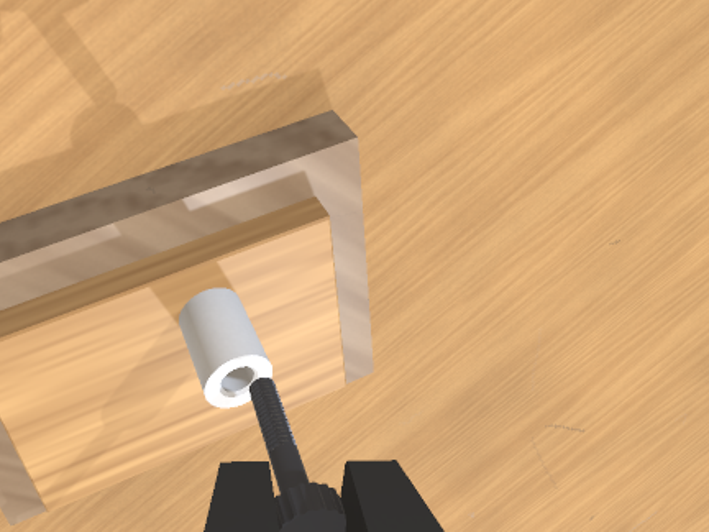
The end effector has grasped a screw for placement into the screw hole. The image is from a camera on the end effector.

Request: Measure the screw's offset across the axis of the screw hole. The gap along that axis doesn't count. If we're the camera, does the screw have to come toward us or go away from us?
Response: away from us

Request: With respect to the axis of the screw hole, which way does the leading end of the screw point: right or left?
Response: Right

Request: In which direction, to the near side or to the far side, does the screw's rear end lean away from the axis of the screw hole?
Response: Near side

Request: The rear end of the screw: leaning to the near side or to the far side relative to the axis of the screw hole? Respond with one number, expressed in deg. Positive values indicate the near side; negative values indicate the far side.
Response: 6

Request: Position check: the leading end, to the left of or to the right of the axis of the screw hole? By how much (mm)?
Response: Right, 2.8 mm

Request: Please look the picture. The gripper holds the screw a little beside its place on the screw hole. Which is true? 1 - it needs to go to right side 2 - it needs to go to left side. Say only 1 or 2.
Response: 2

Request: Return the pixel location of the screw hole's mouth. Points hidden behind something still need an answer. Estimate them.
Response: x=238, y=381

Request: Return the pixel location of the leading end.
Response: x=261, y=386

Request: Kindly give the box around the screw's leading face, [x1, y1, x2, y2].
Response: [248, 376, 275, 397]

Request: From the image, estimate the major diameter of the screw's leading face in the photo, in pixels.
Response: 28 px

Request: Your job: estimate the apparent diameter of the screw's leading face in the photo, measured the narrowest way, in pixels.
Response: 20 px

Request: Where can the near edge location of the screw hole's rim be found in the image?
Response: x=234, y=371

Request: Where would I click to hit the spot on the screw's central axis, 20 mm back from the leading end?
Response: x=308, y=529

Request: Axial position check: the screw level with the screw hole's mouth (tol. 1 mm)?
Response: No

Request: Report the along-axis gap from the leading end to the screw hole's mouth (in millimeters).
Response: 3.6 mm

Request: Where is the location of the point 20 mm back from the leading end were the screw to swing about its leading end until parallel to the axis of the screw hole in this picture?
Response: x=326, y=531

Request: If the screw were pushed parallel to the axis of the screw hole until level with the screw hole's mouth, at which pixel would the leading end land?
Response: x=252, y=365

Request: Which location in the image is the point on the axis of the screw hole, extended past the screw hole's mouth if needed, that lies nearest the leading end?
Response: x=247, y=403

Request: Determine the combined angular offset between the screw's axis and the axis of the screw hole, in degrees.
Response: 8°
